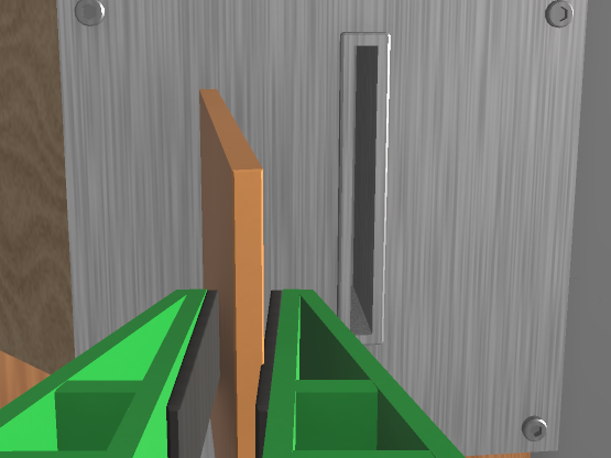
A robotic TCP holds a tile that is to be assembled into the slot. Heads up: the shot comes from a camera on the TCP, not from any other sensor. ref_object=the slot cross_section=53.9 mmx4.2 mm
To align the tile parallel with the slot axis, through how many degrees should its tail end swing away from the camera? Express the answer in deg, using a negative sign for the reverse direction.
-1
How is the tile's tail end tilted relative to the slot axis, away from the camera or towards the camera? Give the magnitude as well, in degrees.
away, 1°
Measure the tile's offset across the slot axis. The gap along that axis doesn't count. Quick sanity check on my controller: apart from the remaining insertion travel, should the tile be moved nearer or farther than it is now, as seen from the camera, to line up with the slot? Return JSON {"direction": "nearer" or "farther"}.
{"direction": "nearer"}
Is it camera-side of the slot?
No.
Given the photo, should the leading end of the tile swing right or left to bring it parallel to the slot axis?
right
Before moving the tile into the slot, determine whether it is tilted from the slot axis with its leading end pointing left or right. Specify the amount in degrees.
left, 5°
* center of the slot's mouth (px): (363, 195)
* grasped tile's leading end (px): (210, 235)
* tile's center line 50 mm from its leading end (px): (238, 371)
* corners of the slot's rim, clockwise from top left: (354, 45), (378, 45), (372, 334), (350, 335)
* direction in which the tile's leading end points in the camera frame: [-0.21, -0.17, 0.96]
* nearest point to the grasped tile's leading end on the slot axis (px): (363, 195)
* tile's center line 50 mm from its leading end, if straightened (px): (195, 373)
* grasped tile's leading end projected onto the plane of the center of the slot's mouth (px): (210, 235)
